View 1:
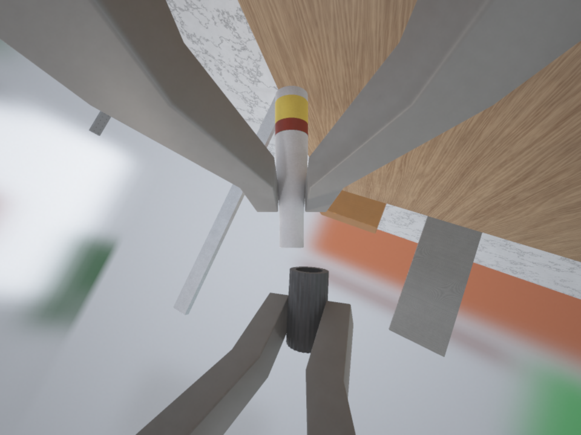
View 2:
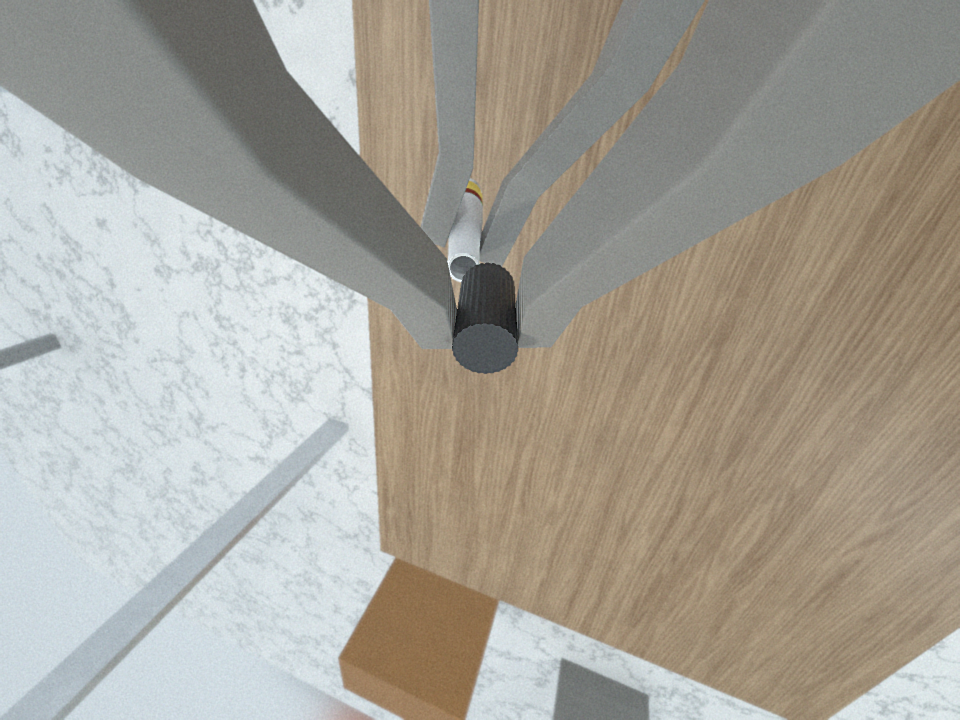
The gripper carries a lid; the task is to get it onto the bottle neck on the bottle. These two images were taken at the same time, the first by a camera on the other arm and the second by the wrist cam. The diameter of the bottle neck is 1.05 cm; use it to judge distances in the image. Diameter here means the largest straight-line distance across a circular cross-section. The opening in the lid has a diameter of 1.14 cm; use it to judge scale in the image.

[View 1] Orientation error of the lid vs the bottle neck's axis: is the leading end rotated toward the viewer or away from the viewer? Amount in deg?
1° toward
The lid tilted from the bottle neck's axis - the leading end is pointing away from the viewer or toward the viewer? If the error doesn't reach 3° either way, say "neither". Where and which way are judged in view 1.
neither
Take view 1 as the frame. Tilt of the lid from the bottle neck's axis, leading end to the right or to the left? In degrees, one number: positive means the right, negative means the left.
3
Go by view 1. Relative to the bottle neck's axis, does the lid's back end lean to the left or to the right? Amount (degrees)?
3° left
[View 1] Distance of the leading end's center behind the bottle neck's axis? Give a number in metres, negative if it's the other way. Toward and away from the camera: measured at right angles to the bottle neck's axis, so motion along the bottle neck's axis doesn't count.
-0.0014
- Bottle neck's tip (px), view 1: [291, 247]
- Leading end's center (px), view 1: [309, 269]
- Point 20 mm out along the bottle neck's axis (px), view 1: [291, 295]
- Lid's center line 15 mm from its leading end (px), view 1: [307, 306]
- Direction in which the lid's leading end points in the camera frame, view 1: [0.05, -1.00, 0.07]
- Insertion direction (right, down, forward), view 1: [0.00, -1.00, 0.09]
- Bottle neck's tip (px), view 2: [463, 268]
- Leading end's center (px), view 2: [487, 286]
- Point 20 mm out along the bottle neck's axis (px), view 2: [462, 303]
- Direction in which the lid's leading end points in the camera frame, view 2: [0.03, -0.65, 0.76]
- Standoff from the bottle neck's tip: 0.0092 m
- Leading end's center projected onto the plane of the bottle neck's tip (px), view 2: [486, 271]
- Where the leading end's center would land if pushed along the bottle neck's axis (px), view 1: [309, 247]
